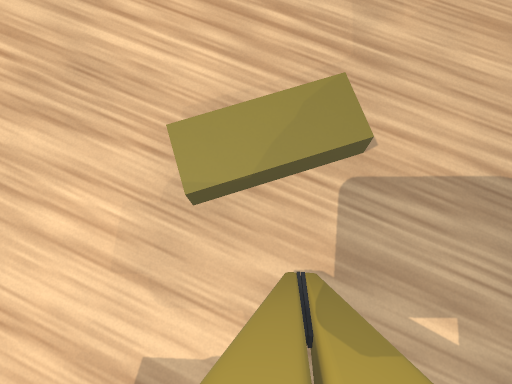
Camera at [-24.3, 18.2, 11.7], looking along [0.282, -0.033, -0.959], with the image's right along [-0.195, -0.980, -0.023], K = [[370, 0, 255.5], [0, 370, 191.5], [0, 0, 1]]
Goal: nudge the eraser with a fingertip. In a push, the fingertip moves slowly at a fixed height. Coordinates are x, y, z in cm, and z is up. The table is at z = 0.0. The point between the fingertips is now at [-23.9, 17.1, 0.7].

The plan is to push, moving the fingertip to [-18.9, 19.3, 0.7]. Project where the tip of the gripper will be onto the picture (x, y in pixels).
[197, 138]

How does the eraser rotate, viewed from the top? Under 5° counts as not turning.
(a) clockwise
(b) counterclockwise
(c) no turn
a

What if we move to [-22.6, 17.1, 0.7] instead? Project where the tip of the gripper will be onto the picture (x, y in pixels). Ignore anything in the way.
[290, 233]

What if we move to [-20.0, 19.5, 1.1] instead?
[195, 166]

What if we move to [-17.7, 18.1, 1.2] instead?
[227, 89]

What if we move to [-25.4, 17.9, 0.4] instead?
[284, 338]
